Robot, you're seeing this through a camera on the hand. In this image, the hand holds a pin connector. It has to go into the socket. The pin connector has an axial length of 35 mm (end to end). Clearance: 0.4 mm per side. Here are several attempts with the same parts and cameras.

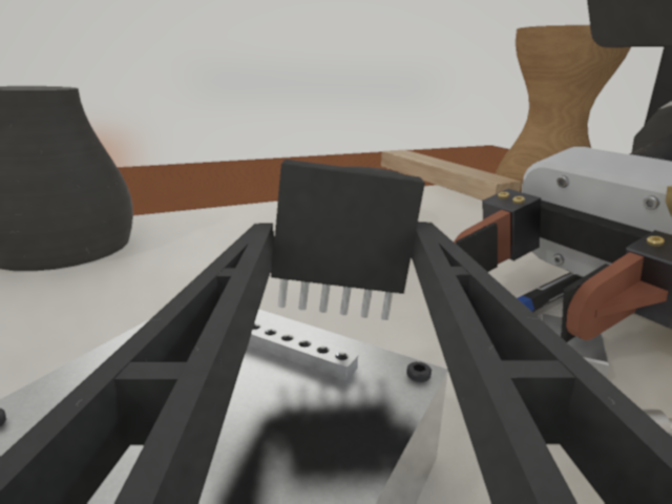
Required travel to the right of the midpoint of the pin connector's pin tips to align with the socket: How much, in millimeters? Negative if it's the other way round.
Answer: -9.0

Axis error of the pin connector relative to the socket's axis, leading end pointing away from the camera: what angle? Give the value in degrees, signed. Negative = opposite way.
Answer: -3

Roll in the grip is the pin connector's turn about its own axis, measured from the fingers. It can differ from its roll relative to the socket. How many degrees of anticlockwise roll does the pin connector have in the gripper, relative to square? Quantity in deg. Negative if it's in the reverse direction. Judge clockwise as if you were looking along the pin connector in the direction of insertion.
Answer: 0

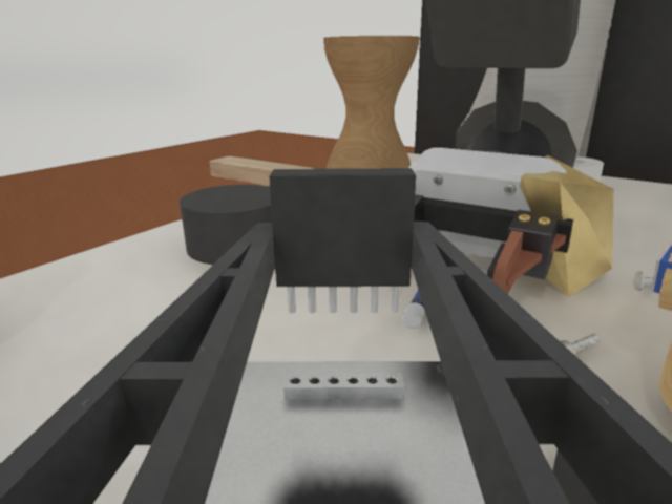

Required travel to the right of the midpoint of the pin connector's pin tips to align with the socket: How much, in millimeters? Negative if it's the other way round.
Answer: 0.0

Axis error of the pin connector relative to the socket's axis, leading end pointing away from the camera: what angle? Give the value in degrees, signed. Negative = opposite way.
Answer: 0

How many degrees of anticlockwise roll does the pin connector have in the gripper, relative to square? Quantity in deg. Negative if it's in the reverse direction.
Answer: 0

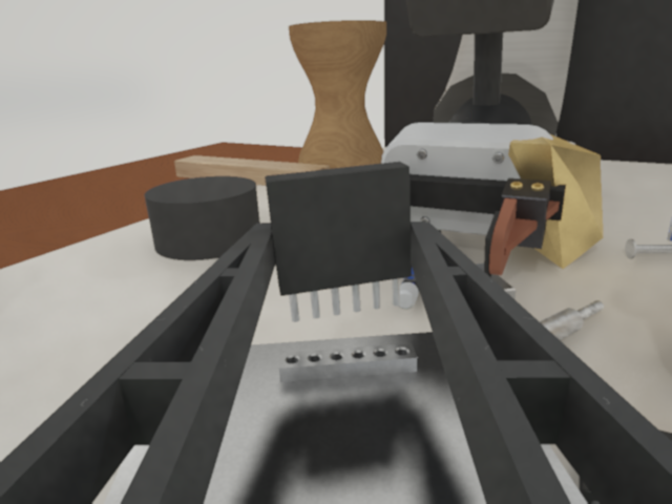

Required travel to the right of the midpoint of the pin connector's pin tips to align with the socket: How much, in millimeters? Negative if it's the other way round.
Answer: -0.3

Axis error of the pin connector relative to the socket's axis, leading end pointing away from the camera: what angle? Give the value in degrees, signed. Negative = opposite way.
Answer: -1

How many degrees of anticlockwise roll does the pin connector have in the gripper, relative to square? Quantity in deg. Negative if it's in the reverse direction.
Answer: 12

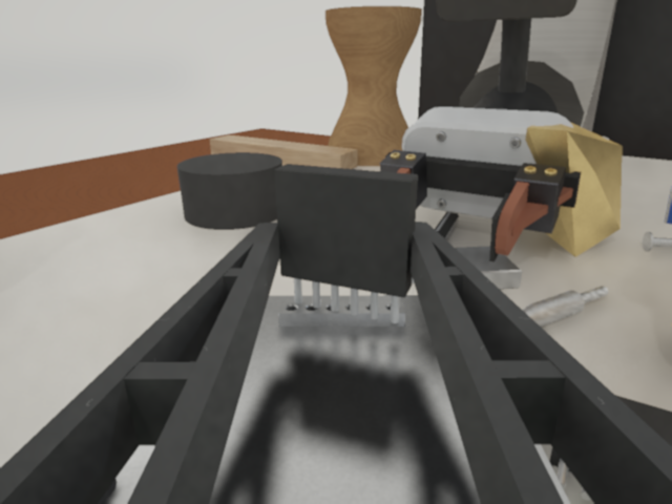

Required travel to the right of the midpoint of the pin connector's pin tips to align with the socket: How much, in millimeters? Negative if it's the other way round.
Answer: -0.7

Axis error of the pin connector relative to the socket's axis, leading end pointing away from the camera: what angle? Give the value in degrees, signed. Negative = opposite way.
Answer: 0

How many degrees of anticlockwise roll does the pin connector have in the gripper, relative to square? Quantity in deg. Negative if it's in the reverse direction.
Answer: -22

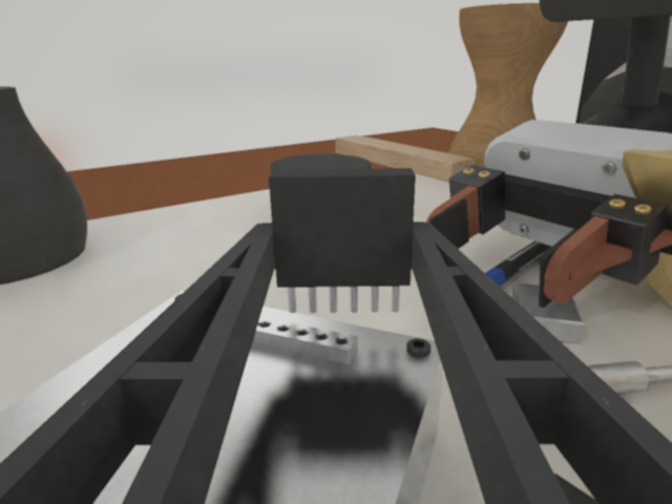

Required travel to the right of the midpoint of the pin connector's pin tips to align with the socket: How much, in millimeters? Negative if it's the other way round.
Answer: -12.6

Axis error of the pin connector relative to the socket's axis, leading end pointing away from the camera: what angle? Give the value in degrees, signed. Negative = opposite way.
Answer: 1

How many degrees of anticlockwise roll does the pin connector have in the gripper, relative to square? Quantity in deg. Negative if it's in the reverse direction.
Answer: 0

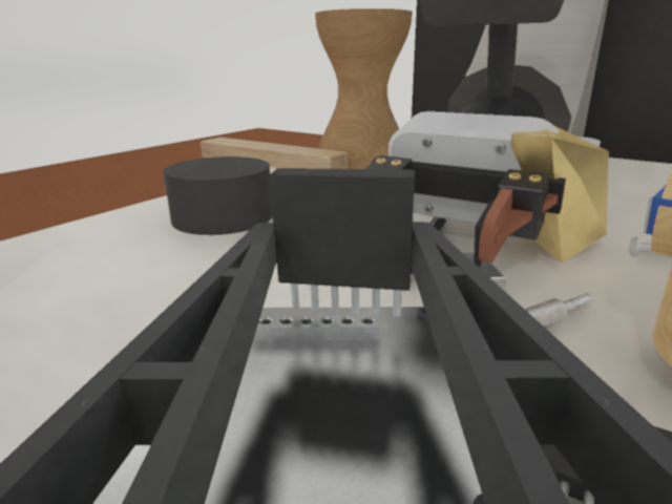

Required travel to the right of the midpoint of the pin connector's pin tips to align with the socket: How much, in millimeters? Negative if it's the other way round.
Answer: -7.2

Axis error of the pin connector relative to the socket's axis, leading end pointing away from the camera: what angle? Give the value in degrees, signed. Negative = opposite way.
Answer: 1

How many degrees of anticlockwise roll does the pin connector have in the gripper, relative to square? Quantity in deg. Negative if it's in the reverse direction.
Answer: -10

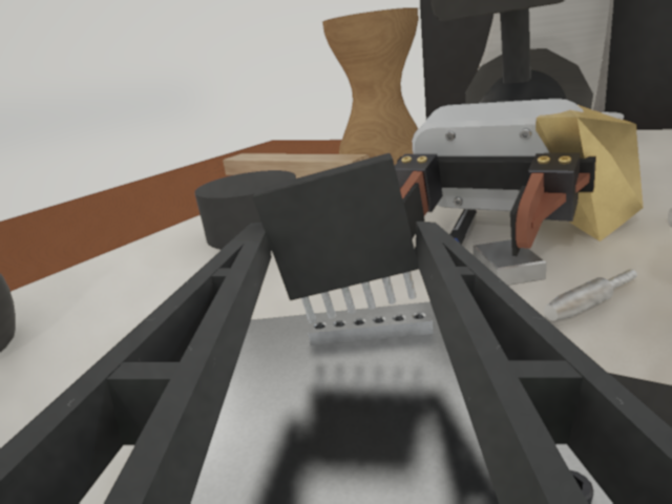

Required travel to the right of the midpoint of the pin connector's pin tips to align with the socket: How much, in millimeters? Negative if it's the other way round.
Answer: 1.4

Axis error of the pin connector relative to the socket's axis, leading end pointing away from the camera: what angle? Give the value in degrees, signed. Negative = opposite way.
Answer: -1

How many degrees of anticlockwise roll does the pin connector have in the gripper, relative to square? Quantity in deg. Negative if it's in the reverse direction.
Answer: -1

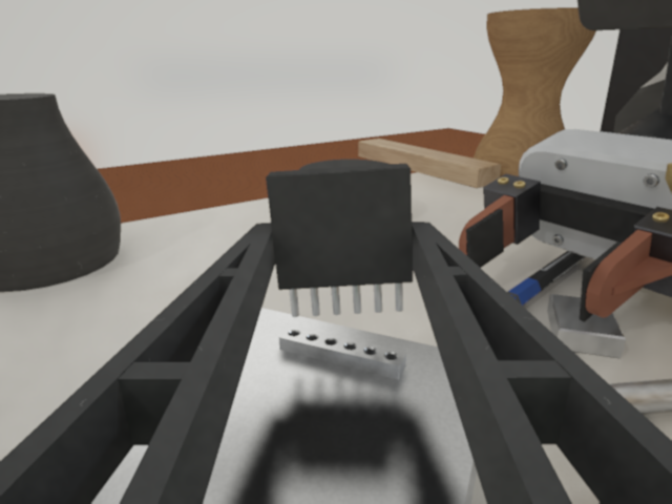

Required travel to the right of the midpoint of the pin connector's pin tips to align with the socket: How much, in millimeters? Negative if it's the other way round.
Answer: -1.7

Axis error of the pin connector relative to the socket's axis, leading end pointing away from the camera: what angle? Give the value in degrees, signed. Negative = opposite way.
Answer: -4

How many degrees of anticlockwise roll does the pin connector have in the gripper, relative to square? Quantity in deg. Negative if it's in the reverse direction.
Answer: 0
